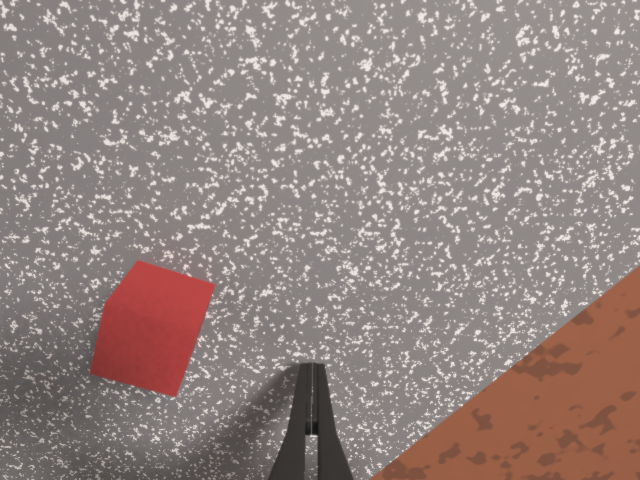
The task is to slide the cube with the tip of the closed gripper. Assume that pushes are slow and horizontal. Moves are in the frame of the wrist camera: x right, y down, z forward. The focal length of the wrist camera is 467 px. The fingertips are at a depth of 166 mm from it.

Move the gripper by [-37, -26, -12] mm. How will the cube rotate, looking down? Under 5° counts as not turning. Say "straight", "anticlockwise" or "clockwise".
anticlockwise
